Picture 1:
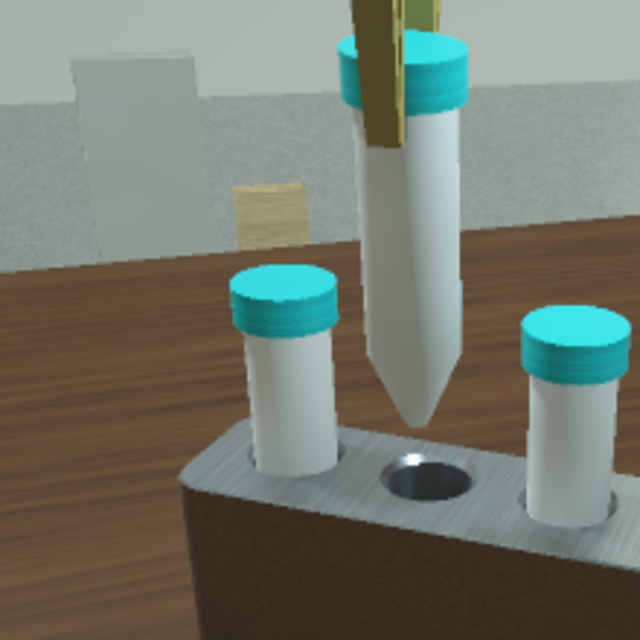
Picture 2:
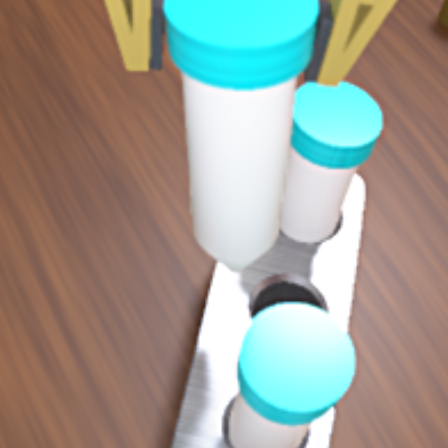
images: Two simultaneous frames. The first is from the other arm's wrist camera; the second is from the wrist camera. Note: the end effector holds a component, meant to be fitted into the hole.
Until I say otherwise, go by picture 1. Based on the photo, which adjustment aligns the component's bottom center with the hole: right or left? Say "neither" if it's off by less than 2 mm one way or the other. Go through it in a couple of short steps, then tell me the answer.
Bottom at (416, 421), hole at (429, 476)
Gap along the axis ≈ 27.8 mm
Pushed straight in, it lands at (418, 514)
Its miss has a component of 11.5 px left
Scale that way ≈ 3.68 px/mm
Offset = 11.5 / 3.68 = 3.1 mm
Final answer: right

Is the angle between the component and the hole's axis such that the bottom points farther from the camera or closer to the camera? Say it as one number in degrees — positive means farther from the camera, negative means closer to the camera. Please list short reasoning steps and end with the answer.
If it were straight, the component would be seen about 63° from end-on
It's seen about 59° from end-on
Its back end leans 63 - 59 = 4° closer to the camera, so its bottom points farther from the camera
Final answer: +4

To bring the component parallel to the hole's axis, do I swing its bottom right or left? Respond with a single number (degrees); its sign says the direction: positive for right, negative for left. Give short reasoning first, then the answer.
Bottom at (416, 421)
50 mm back along its center line: (410, 239)
If it were straight, that would be at (412, 234)
The difference has a component of 2.3 px left
At about 4.3 px/mm, that's 2.3 / 4.3 = 0.5 mm
Its back end leans asin(0.5 / 50) = 1° that way, so its bottom points right
Final answer: -1

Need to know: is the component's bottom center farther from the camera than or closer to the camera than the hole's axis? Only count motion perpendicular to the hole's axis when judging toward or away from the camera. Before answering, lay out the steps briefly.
Picture 1: bottom at (416, 421), hole at (429, 476)
Picture 2: bottom at (234, 264), hole at (289, 309)
Let g be the gap along the axis, d the offset away from picture 1's camera, and s the offset to the right in picture 1
s ≈ -3.1 mm
In picture 1 it looks 14.1 mm out along the axis: 0.87 g + 0.49 d = 14.1
In picture 2 it looks -19.2 mm across the axis (right is positive): 0.87 d + 0.5 s = -19.2
Solving: g = 27.6 mm, d = -20.3 mm
Final answer: closer
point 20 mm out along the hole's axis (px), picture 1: (428, 413)
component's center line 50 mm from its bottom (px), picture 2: (237, 152)
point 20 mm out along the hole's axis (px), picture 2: (299, 279)
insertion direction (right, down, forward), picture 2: [-0.02, 0.35, 0.94]
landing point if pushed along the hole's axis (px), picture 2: (226, 309)
